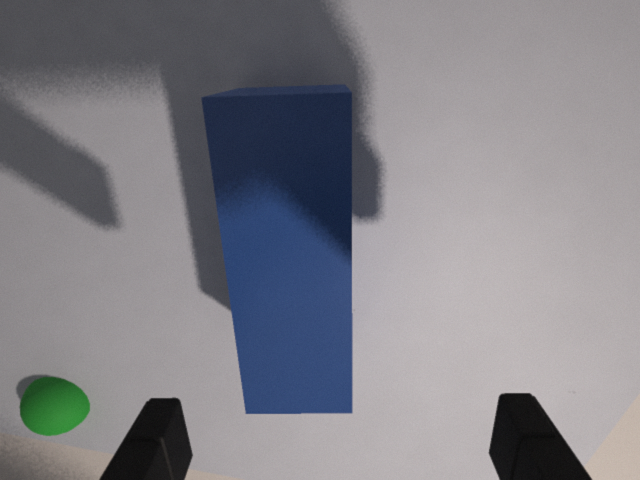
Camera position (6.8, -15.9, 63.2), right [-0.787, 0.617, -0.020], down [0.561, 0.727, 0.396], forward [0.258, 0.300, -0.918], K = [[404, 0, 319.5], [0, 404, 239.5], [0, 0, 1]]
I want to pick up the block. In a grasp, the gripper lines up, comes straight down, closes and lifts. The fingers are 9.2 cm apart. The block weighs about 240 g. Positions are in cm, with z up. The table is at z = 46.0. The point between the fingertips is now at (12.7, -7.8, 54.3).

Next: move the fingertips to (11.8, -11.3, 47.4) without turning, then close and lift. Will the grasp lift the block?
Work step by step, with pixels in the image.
Open fingertips: (195, 239) and (410, 233)
Their height above the table: 1.4 cm
Way in: clear.
The fingers overlap it by 3.9 cm from their tips.
Width at the pads: 4.2 cm
Once gripped, the pads press on it head-on.
Weight: about 240 g
Center of mass: (295, 249), 0.0 cm horizontally from the middle of where it's gripped
The pads can hold that.
Answer: Yes
